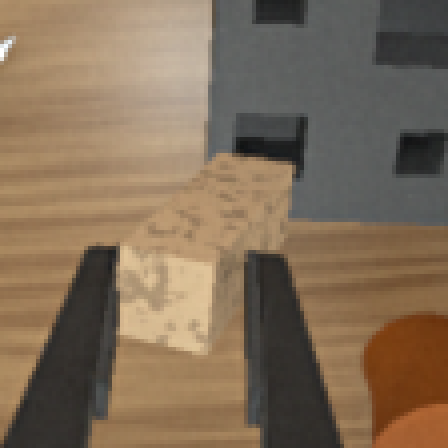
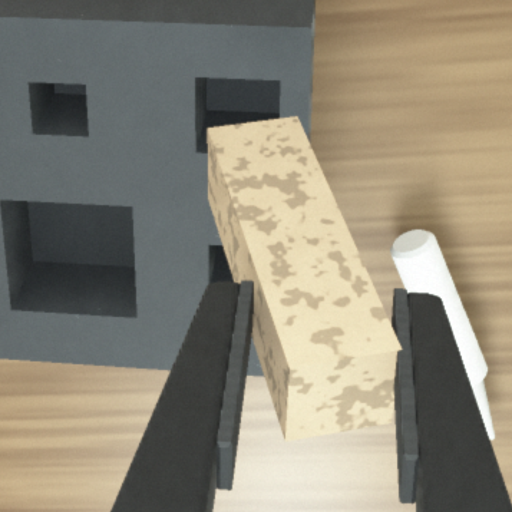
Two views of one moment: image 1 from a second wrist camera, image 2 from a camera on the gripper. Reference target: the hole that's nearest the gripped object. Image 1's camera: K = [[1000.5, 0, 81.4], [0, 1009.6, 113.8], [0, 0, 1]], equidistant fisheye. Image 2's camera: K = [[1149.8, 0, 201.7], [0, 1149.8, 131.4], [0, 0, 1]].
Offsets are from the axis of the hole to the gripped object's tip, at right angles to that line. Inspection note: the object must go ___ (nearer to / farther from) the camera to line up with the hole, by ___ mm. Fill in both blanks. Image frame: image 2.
Farther from, 2 mm
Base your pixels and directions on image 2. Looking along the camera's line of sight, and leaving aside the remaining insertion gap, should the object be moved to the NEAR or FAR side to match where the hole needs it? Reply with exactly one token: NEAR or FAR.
FAR
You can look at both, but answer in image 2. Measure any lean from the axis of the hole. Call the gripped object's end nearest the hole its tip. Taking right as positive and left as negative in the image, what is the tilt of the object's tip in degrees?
-20°
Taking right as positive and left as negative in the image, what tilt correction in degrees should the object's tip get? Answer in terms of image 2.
20°
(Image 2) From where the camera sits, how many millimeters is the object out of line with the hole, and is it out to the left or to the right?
4 mm, to the right
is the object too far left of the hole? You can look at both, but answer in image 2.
no
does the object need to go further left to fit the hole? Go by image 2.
yes
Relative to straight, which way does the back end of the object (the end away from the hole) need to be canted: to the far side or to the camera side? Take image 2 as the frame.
Camera side
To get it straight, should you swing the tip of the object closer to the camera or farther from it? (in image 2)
farther
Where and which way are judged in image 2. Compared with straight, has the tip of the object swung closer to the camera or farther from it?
closer
